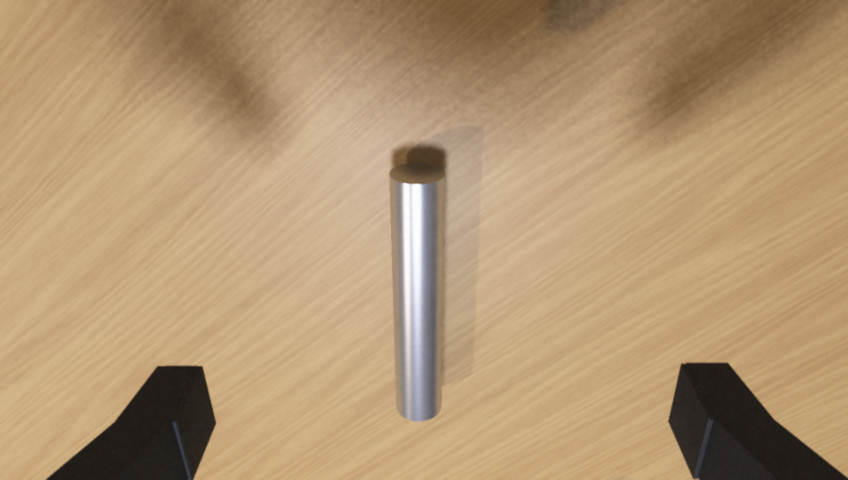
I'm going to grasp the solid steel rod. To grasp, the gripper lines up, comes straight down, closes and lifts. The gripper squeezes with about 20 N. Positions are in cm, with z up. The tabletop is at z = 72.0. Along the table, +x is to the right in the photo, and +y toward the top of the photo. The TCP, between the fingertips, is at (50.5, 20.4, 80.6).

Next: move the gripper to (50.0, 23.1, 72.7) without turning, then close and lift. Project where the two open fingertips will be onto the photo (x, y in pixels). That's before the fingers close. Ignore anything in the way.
(260, 136) and (584, 131)

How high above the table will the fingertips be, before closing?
0.7 cm

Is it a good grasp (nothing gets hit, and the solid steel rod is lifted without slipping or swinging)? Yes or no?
No

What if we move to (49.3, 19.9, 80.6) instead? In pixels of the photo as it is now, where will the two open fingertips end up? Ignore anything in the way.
(157, 412) and (611, 410)

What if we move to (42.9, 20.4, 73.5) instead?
(33, 229) and (343, 226)

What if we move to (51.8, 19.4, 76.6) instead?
(307, 317) and (663, 314)

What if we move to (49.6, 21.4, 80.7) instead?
(155, 358) and (635, 356)

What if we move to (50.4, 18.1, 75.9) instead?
(270, 339) and (601, 337)

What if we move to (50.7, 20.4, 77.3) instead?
(255, 303) and (635, 300)

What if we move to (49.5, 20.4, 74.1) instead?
(241, 241) and (564, 237)

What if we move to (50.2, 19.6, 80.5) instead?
(205, 419) and (650, 417)
